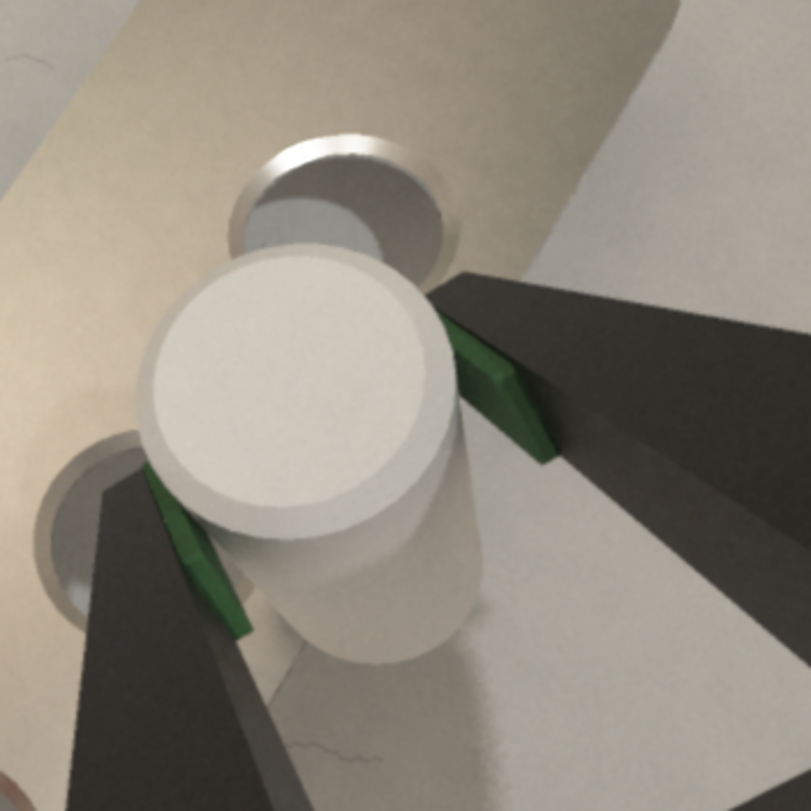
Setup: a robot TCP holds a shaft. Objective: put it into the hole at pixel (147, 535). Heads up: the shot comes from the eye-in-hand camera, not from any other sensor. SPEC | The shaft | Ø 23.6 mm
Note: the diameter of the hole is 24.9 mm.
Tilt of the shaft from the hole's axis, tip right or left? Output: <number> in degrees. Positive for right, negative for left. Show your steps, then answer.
Tip at (373, 564)
50 mm back along its center line: (311, 435)
If it were straight, that would be at (383, 385)
The difference has a component of 81.3 px left
At about 12.55 px/mm, that's 81.3 / 12.55 = 6.5 mm
Its back end leans asin(6.5 / 50) = 7° that way, so its tip points right
=> 7
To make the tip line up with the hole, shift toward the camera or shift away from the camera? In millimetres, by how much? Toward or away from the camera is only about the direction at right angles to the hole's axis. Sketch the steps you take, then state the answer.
Tip at (373, 564), hole at (147, 535)
Gap along the axis ≈ 1.6 mm
Pushed straight in, it lands at (373, 568)
Its miss has a component of 69.8 px toward the camera
Scale that way ≈ 7.97 px/mm
Offset = 69.8 / 7.97 = 8.8 mm
=> Away, 8.8 mm
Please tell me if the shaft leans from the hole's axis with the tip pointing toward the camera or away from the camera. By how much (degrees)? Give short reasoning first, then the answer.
If it were straight, the shaft would be seen about 17° from end-on
It's seen about 13° from end-on
Its back end leans 17 - 13 = 4° toward the camera, so its tip points away from the camera
=> Away, 4°
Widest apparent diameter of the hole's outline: 203 px
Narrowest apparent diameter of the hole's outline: 189 px
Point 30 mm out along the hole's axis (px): (109, 444)
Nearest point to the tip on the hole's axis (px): (146, 531)
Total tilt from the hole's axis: 8°
